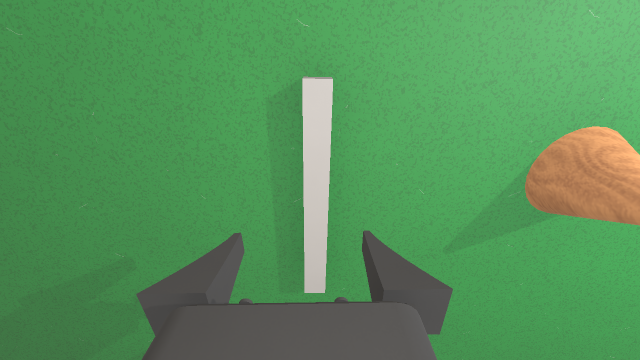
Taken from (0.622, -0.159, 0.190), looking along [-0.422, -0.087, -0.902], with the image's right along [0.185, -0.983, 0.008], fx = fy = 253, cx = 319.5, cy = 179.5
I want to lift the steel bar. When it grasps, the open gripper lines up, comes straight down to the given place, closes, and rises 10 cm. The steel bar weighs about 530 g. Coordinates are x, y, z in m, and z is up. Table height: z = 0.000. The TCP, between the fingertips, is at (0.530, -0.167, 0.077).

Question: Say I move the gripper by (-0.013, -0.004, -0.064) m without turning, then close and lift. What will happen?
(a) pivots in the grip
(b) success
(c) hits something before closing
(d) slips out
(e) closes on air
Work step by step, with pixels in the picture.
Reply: Open fingertips: (268, 203) and (351, 202)
Their height above the table: 0.013 m
Way in: clear.
The fingers overlap it by 0.006 m from their tips.
Width at the pads: 0.019 m
Once gripped, the pads press on it head-on.
Weight: about 530 g
Center of mass: (316, 201), 0.001 m horizontally from the middle of where it's gripped
The pads can hold that.
Answer: b

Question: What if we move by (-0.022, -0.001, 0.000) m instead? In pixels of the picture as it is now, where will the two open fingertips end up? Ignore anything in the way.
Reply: (243, 271) and (355, 269)

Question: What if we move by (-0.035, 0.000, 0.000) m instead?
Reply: (239, 285) and (347, 284)
